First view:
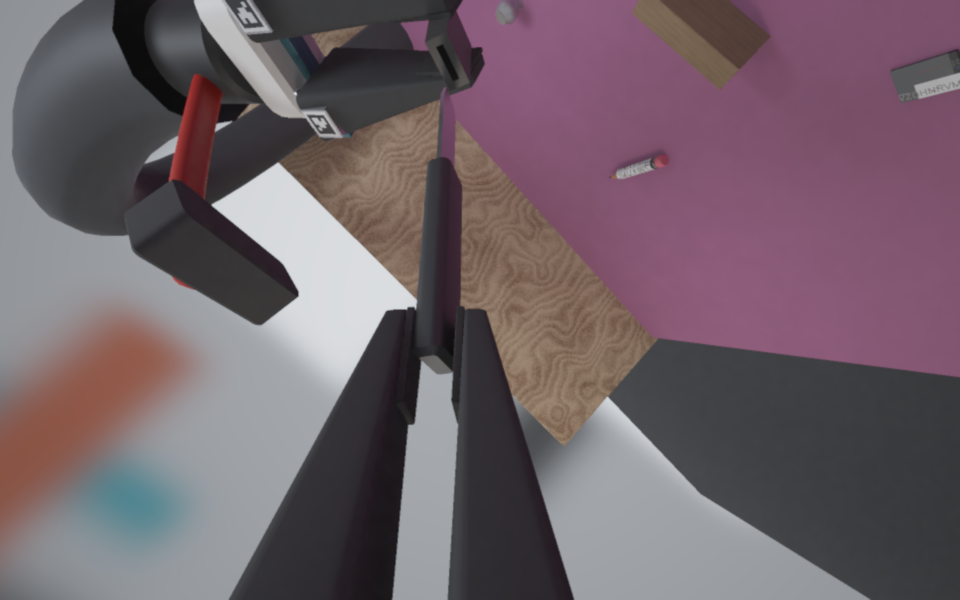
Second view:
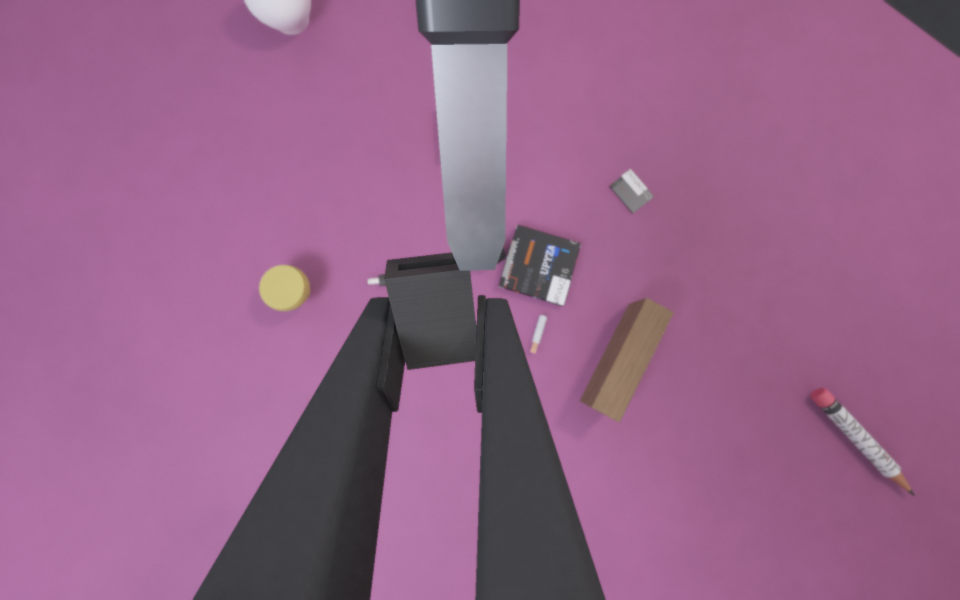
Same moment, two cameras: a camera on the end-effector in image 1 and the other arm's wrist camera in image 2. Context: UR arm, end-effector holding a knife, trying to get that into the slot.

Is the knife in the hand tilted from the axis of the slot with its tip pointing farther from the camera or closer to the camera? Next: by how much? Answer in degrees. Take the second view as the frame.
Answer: 0 deg
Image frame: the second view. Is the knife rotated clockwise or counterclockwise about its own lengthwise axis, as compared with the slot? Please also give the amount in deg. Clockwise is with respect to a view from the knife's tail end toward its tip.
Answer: clockwise, 7 deg
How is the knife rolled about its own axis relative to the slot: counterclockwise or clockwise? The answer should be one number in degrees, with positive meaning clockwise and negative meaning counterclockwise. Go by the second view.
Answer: +7
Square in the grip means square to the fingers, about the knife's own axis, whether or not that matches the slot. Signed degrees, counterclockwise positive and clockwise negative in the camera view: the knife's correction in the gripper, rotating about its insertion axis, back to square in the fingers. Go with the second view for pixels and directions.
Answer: -15°
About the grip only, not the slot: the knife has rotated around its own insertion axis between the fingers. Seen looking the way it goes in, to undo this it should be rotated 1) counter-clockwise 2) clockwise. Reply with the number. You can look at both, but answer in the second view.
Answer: 2
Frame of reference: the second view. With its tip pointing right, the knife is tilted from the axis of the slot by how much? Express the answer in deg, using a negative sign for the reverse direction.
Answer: -3
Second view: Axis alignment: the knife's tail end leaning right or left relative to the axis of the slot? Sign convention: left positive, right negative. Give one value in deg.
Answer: -3
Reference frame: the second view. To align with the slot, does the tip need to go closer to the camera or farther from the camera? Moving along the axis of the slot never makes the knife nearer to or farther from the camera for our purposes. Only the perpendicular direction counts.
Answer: farther
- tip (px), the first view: (448, 96)
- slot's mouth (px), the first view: (448, 63)
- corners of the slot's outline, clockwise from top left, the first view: (435, 47), (442, 43), (459, 78), (453, 81)
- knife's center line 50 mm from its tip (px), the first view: (445, 180)
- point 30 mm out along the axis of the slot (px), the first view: (443, 107)
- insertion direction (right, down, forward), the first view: [0.00, -0.83, 0.56]
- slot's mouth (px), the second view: (427, 264)
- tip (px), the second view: (477, 269)
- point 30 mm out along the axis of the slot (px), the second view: (404, 138)
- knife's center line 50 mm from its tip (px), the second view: (468, 14)
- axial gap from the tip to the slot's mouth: 0 mm
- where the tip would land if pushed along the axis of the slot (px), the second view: (477, 270)
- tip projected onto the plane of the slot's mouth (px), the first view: (448, 95)
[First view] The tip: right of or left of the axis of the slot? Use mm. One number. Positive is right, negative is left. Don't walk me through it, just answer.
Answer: +2
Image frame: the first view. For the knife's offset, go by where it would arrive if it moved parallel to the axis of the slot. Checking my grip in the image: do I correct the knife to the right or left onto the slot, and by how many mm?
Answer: Left, 2 mm
